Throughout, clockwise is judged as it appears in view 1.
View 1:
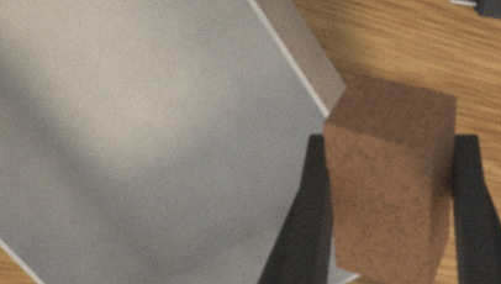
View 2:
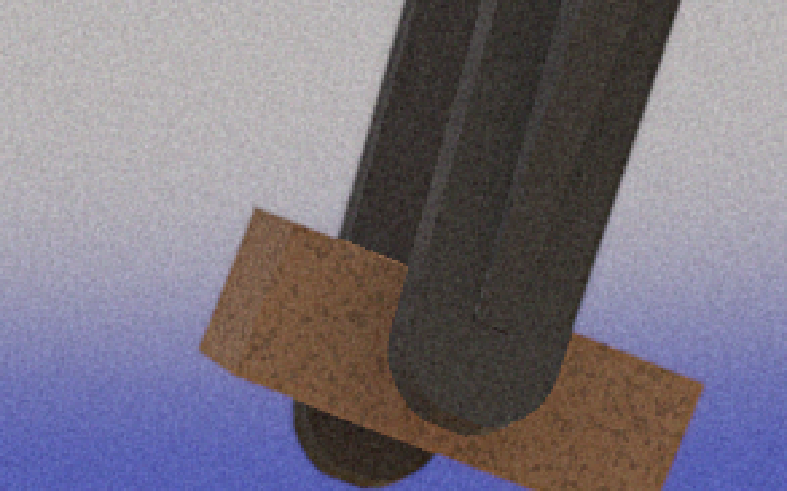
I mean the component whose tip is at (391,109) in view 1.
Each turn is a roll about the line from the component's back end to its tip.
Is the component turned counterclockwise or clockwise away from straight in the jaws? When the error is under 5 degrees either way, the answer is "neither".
clockwise
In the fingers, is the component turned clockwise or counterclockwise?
clockwise
